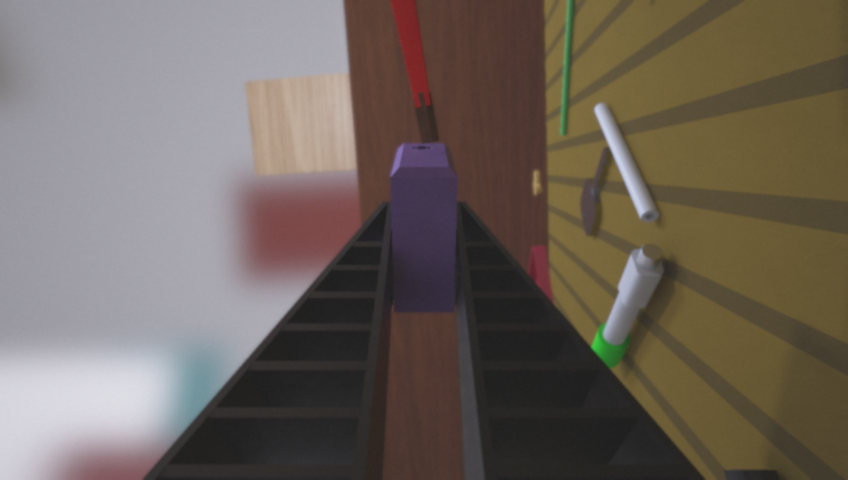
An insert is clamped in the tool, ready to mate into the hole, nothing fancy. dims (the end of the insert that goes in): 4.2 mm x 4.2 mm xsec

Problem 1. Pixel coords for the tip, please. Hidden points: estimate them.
(430, 142)
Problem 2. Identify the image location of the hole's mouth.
(421, 147)
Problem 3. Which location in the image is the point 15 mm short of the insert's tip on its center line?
(418, 76)
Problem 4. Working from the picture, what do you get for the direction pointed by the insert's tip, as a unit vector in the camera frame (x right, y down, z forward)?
[0.20, 0.97, 0.15]
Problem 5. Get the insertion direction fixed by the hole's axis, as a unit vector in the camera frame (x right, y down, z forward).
[0.00, 0.92, 0.39]
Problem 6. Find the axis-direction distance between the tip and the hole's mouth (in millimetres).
2
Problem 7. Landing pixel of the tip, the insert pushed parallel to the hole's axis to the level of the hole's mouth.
(430, 151)
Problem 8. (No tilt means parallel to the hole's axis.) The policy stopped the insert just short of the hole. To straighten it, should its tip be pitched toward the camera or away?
Its tip should be pitched away from the camera.
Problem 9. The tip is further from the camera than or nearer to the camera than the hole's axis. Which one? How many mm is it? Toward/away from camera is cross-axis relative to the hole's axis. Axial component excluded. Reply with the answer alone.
4 mm nearer
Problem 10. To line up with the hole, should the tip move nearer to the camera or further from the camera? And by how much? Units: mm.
4 mm further
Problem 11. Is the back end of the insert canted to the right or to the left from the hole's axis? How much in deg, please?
11.3° left
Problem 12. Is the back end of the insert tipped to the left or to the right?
left
